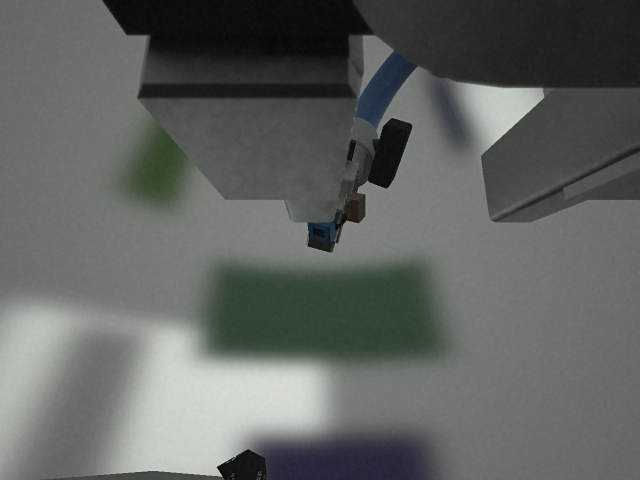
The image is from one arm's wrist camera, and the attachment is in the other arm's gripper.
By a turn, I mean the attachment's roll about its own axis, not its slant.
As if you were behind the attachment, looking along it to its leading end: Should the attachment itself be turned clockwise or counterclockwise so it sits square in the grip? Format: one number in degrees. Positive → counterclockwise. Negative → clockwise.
15.7

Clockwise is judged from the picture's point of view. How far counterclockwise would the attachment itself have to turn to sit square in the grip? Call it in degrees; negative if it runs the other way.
-15.7

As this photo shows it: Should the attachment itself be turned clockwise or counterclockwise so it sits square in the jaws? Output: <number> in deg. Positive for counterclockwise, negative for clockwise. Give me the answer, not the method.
-15.7
